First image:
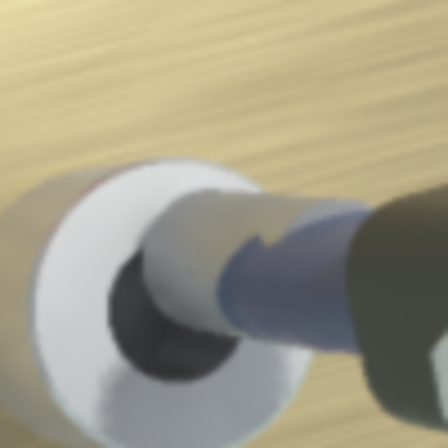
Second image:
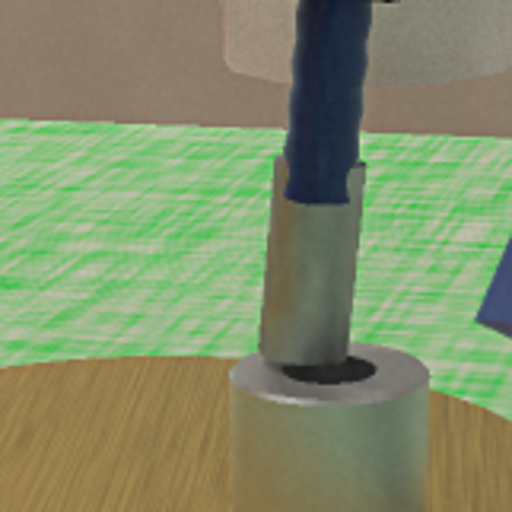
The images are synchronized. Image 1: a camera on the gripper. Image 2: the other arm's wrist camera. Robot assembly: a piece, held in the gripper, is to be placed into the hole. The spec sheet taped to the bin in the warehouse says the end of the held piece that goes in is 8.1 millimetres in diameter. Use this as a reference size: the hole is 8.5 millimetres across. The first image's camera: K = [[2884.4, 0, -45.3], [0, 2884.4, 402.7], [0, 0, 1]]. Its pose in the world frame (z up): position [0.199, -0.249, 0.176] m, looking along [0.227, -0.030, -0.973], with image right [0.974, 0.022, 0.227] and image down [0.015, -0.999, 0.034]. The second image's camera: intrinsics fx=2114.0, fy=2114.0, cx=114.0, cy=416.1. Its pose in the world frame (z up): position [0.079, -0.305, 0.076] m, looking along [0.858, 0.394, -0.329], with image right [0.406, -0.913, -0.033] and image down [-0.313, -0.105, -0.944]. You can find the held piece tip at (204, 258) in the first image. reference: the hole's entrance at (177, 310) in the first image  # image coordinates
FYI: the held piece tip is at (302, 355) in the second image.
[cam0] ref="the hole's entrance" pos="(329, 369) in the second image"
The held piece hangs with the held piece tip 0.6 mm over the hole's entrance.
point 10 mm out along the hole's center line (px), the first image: (233, 310)
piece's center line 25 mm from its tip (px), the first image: (407, 286)
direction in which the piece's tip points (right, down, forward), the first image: [-0.32, -0.10, 0.94]
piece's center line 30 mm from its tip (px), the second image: (333, 17)
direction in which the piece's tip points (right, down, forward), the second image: [-0.07, 0.96, 0.27]
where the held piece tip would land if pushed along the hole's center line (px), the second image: (302, 361)
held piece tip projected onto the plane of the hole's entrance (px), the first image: (201, 259)
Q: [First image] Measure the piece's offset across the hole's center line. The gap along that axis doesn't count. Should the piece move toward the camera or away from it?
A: toward
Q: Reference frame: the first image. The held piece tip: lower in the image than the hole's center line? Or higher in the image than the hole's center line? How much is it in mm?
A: higher, 2.9 mm
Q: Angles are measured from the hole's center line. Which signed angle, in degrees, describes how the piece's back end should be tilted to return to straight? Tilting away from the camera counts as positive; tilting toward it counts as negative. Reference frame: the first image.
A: -5°
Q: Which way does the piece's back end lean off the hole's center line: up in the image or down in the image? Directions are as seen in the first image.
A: down
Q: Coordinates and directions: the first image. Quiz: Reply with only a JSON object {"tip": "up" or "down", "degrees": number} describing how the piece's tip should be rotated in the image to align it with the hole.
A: {"tip": "down", "degrees": 4}
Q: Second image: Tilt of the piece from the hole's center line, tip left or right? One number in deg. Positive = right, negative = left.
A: -5
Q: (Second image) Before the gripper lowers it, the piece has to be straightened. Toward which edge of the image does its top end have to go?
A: Left
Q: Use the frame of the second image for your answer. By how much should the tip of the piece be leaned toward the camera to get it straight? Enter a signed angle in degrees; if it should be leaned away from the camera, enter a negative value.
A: -4°
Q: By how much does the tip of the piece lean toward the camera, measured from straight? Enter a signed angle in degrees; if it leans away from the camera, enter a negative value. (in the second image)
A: 4°
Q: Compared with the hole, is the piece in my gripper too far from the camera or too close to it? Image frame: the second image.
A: It's too far from the camera.
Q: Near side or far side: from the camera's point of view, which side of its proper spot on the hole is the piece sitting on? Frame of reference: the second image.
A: Far side
